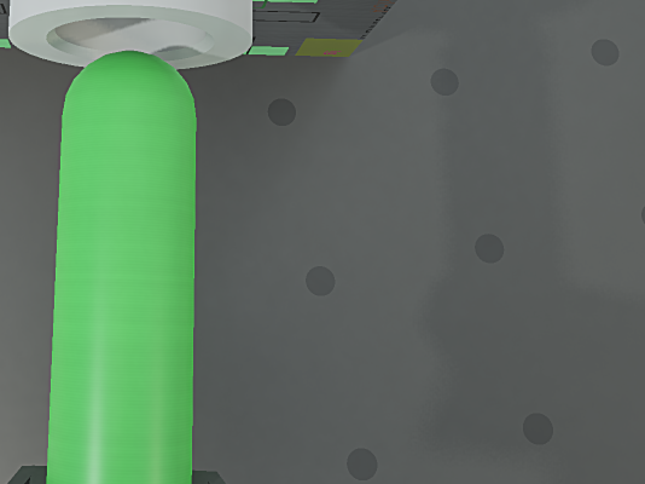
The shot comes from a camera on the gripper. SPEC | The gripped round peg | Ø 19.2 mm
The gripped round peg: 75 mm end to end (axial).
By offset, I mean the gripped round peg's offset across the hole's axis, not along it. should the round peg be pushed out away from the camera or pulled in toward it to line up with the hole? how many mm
pulled in toward the camera, 1.2 mm
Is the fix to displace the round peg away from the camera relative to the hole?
No
